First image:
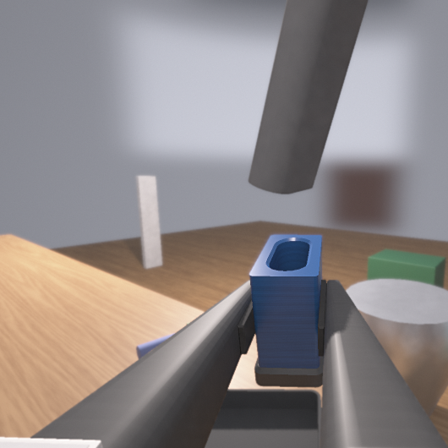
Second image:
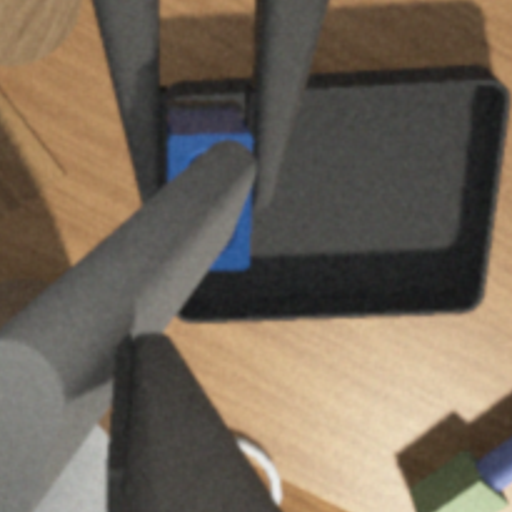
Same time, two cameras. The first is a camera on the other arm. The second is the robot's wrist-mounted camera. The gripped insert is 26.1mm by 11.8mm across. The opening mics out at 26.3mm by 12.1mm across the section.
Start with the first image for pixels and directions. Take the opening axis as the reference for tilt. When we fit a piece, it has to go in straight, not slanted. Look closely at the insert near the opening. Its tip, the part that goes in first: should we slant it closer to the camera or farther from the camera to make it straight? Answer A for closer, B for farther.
A
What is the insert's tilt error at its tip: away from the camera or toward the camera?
The tip is off by 3° away from the camera.
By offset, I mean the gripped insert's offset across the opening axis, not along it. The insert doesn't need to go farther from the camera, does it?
Yes, it does.
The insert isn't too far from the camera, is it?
No, it isn't.
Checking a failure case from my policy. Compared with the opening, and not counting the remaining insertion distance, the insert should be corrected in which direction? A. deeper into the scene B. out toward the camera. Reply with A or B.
A
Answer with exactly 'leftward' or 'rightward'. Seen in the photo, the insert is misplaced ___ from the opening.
leftward
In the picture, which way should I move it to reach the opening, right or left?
right
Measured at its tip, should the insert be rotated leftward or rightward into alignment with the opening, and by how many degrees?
Rightward, 17°
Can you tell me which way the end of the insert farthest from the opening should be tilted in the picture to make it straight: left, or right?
Left
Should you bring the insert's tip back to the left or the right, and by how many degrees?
The right, 17°
